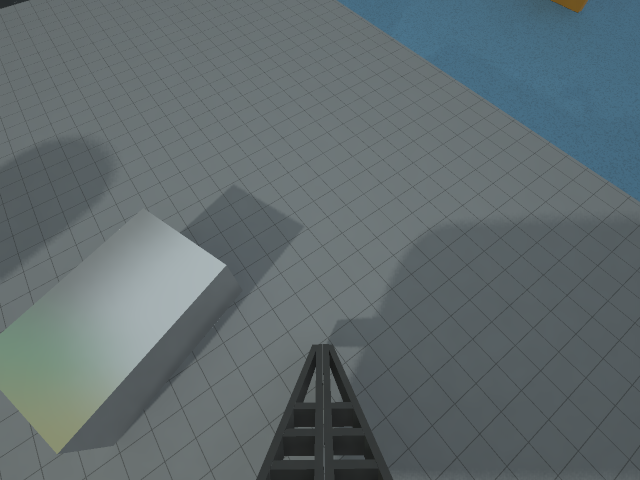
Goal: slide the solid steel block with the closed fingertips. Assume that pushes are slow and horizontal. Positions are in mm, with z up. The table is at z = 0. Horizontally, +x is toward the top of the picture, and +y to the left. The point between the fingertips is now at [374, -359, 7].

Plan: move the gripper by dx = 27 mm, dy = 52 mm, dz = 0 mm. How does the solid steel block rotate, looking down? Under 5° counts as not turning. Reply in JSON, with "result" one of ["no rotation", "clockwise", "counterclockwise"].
{"result": "counterclockwise"}
